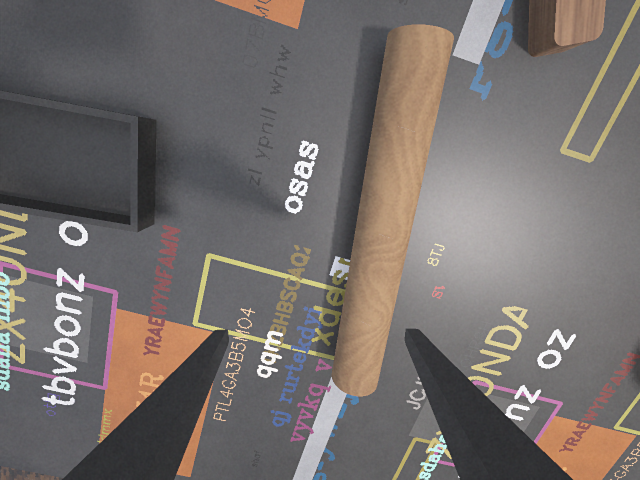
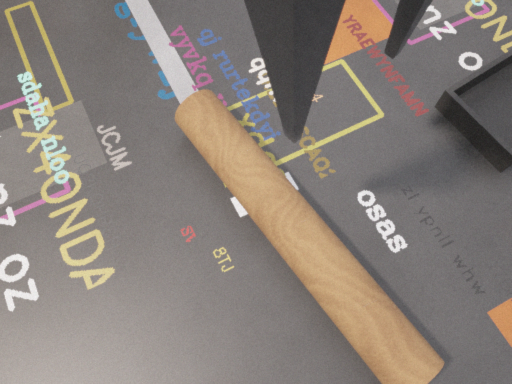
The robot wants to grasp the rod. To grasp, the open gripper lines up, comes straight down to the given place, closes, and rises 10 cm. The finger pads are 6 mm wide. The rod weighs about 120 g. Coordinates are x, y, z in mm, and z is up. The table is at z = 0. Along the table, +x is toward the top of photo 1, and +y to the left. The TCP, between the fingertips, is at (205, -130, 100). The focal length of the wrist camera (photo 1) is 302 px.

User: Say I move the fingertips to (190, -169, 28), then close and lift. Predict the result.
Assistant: It slips out of the fingers as they lift.

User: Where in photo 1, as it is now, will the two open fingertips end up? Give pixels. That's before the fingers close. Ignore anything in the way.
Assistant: (325, 285) and (432, 285)
